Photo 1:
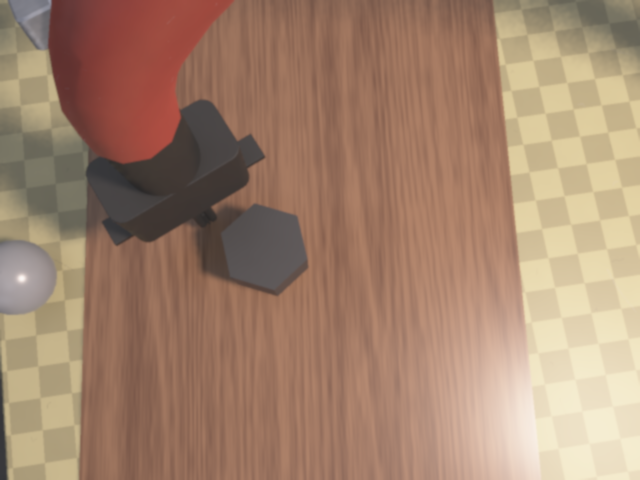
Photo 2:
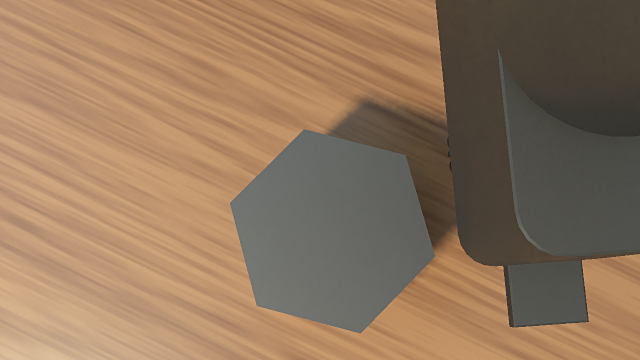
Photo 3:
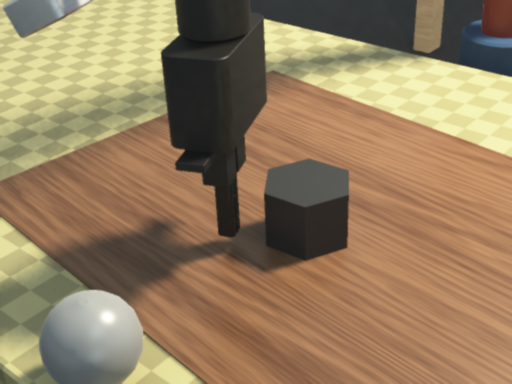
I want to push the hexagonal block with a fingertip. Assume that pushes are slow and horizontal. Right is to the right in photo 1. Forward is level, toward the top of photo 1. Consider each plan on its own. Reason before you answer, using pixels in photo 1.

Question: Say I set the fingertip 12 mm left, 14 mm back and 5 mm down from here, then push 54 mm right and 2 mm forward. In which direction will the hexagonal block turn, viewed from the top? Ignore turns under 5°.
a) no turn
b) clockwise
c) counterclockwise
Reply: Center of mass: [266, 251]
Path: [191, 235] to [258, 233]
Looking along the push, its line passes 17 mm left of the center of mass.
Pushing on the left turns it clockwise.
Answer: b

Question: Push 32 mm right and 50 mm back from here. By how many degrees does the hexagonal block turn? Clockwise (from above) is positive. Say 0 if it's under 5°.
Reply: Center of mass: [266, 251]
Path: [205, 217] to [243, 279]
Looking along the push, its line passes 26 mm right of the center of mass.
Pushing on the right turns it counterclockwise.
Answer: -44
